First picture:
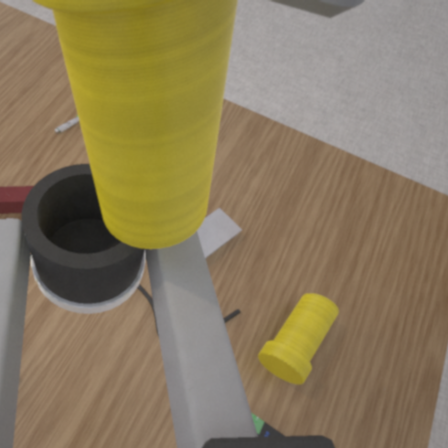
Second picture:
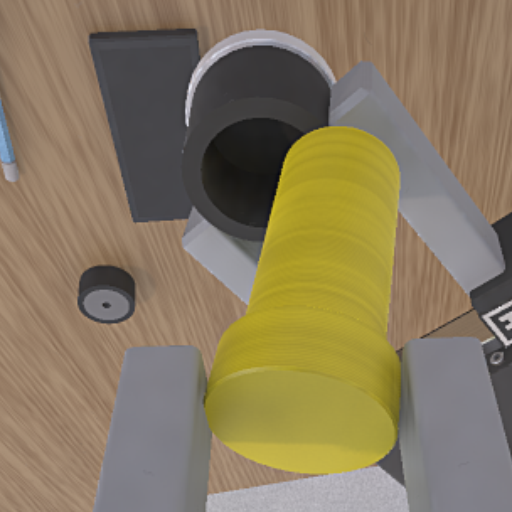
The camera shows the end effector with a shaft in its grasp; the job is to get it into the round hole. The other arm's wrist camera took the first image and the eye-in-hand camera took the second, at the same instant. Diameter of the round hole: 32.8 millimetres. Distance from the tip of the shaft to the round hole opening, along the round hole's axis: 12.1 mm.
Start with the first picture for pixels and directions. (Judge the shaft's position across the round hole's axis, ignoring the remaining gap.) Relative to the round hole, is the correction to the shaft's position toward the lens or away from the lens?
Away from the lens

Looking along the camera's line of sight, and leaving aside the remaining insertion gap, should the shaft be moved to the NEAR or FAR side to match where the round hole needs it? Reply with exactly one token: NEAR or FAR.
FAR
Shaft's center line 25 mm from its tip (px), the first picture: (149, 135)
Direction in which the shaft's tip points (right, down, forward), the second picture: [0.14, -0.83, 0.55]
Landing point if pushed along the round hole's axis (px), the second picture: (337, 153)

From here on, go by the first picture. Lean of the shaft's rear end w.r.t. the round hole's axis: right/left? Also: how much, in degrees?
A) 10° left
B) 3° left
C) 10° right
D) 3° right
A

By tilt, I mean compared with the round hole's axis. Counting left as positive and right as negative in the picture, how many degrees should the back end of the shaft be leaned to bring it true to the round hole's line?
-10°
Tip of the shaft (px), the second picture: (340, 180)
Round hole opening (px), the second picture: (262, 176)

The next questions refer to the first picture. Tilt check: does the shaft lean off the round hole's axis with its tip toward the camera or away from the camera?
Toward
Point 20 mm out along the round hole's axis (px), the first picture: (84, 167)
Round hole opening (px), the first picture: (86, 210)
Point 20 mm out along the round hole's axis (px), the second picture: (261, 223)
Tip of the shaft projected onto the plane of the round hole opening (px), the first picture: (147, 229)
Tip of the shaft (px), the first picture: (153, 206)
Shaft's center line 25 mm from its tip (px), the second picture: (328, 250)
